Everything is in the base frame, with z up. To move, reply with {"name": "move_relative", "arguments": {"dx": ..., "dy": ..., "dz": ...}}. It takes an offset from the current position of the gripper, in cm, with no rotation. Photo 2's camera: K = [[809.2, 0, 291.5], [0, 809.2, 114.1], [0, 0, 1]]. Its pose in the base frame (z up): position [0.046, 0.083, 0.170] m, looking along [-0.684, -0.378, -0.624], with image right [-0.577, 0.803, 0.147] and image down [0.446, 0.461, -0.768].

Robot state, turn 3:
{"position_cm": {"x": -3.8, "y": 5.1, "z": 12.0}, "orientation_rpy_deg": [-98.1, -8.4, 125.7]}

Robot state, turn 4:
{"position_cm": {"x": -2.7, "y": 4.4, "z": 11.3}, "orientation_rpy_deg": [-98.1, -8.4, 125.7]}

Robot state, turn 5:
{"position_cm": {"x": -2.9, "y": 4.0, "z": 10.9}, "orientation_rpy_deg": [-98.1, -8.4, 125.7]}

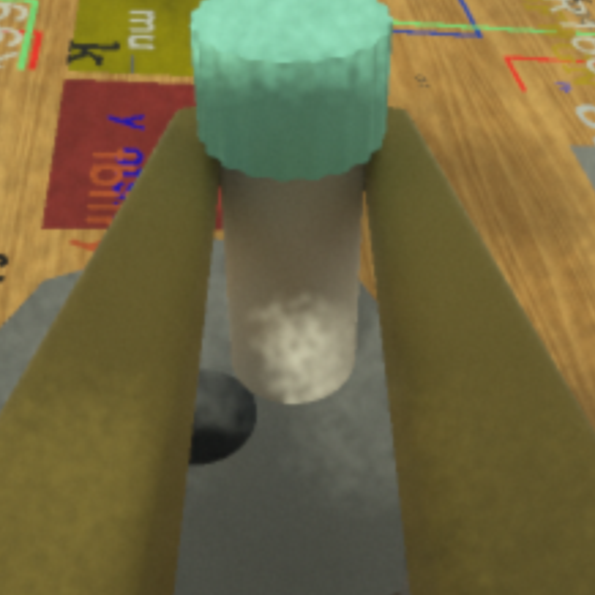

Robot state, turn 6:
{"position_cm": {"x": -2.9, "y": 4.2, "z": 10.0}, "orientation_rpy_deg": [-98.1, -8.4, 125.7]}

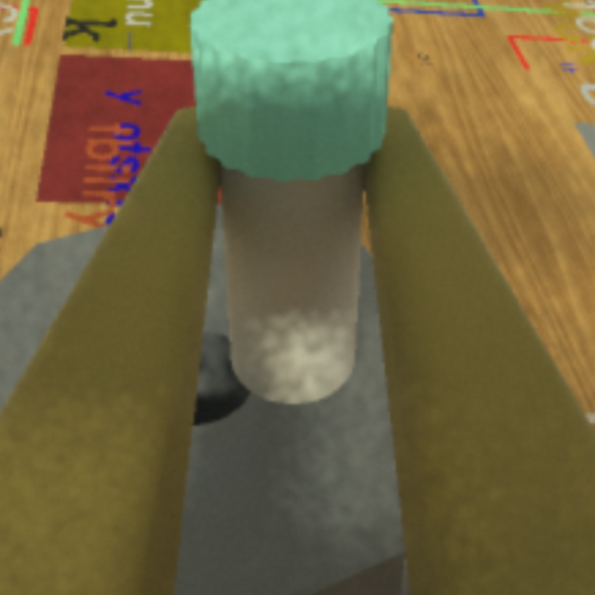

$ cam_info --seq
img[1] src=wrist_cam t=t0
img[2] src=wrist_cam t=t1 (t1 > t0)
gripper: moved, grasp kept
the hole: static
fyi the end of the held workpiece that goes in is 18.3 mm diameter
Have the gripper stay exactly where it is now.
{"name": "move_relative", "arguments": {"dx": 0.0, "dy": 0.0, "dz": 0.0}}
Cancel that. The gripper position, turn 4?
{"x": -2.7, "y": 4.4, "z": 11.3}
